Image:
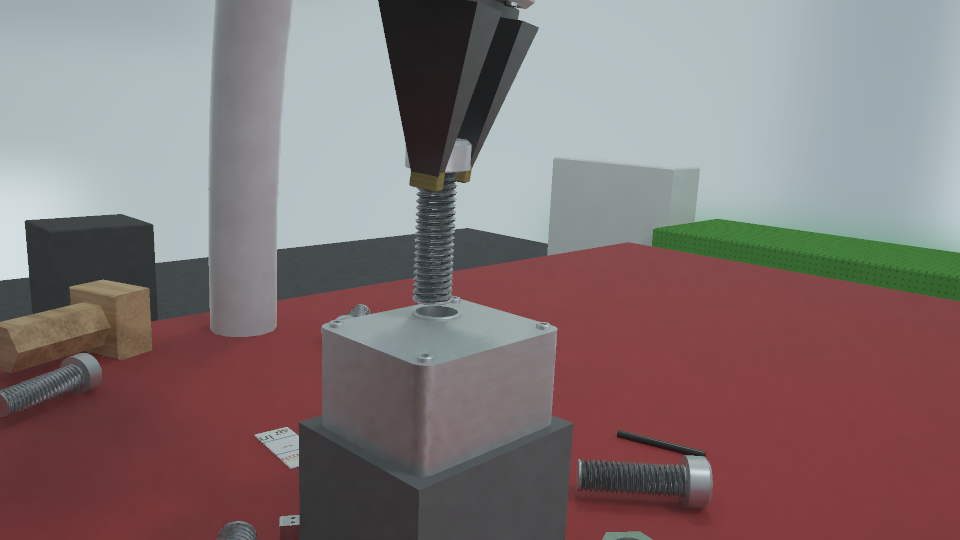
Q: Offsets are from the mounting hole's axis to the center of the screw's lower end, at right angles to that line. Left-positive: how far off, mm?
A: 2.0 mm

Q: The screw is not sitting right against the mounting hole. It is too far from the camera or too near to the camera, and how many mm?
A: Too near to the camera, by 2.6 mm.
